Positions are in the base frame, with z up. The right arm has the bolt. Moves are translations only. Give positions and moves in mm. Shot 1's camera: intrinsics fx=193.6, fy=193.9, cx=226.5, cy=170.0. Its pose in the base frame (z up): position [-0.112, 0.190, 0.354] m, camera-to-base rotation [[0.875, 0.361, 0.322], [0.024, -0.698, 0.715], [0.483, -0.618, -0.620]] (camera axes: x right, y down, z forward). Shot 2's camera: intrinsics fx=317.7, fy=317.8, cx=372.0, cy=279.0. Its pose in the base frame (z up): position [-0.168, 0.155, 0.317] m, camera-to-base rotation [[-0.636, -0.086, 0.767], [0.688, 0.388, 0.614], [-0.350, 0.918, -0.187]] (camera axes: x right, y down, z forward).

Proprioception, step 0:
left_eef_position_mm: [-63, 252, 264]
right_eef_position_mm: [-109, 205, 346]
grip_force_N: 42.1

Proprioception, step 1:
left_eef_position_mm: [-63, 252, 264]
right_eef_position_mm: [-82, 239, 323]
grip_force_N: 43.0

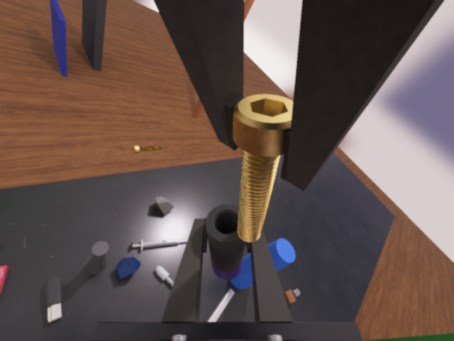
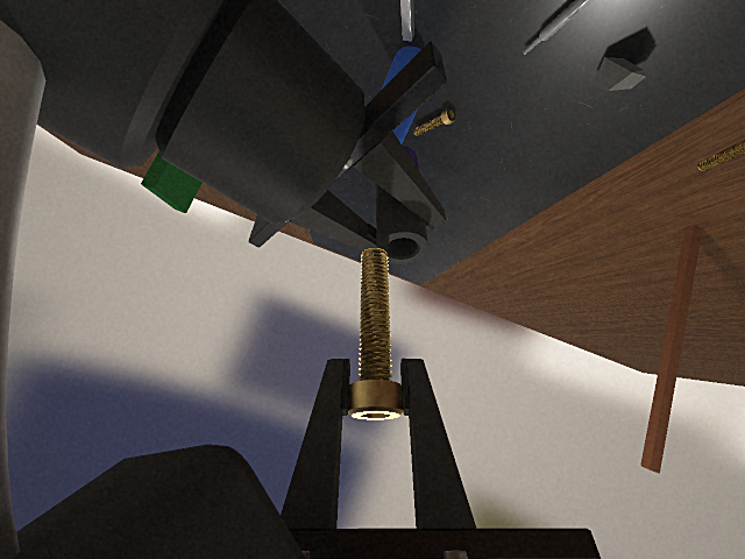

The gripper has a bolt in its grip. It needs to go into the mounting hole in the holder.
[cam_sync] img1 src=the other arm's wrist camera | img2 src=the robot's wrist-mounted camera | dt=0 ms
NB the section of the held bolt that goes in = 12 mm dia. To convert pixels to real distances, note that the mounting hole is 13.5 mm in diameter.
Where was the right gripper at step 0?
[-109, 205, 346]
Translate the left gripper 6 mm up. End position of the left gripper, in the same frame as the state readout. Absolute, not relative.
[-63, 252, 270]
